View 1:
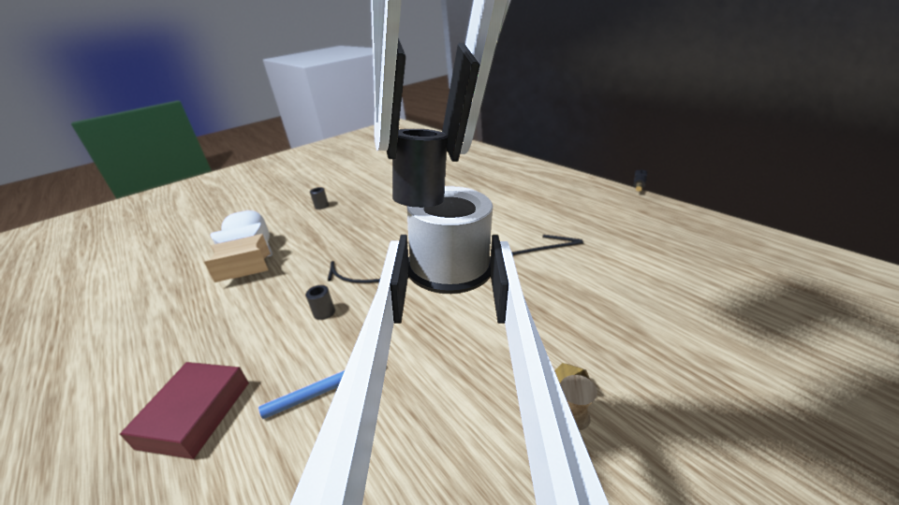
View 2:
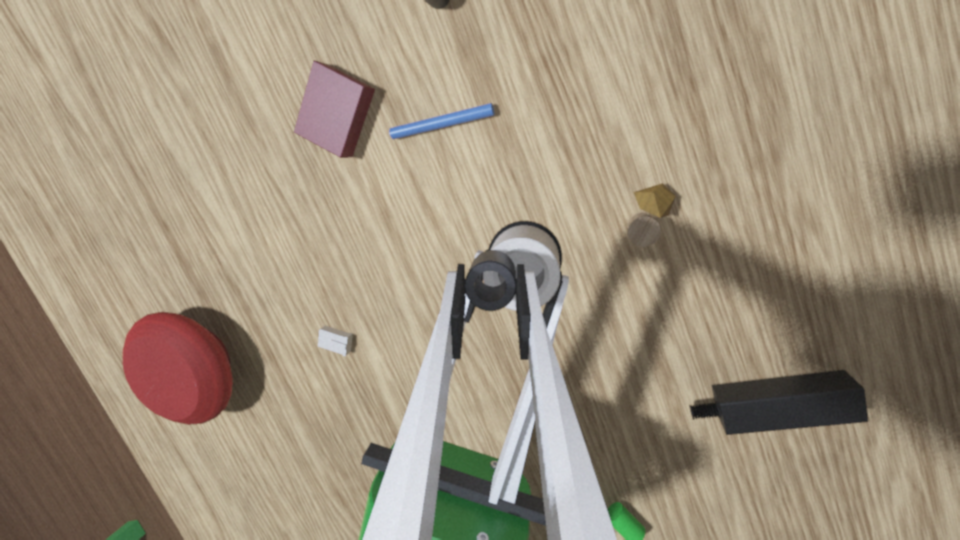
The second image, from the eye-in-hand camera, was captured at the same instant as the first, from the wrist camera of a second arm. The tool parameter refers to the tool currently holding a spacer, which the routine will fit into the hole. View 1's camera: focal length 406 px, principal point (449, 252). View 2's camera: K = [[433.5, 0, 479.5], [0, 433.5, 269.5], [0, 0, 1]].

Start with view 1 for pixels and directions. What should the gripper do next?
Swing the spacer's tail end 3° to the left and 6° nearer to the camera, pivoting on its leading end. Move the spacer 10.0 mm to the right and 0.7 mm further from the camera. Then guide it straight in.
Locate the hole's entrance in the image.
(449, 203)
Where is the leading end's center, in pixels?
(418, 198)
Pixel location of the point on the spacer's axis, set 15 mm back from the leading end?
(419, 150)
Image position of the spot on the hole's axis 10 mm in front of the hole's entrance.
(449, 173)
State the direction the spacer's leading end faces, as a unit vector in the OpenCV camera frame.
[-0.06, 0.89, 0.44]
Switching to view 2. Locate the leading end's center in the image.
(492, 272)
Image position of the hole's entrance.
(520, 275)
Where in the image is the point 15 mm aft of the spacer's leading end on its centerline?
(490, 282)
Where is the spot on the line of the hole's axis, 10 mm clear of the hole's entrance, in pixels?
(519, 284)
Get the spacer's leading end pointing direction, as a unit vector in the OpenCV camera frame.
[0.07, -0.21, 0.97]
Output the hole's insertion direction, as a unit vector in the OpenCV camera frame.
[0.15, -0.29, 0.94]
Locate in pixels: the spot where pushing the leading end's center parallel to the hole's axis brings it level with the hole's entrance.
(493, 270)
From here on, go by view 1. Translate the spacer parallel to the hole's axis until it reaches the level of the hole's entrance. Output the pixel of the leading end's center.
(418, 204)
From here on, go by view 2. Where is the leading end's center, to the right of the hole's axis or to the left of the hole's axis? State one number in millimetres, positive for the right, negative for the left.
-9.9
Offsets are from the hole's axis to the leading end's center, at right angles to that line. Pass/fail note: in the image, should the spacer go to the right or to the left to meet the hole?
To the right
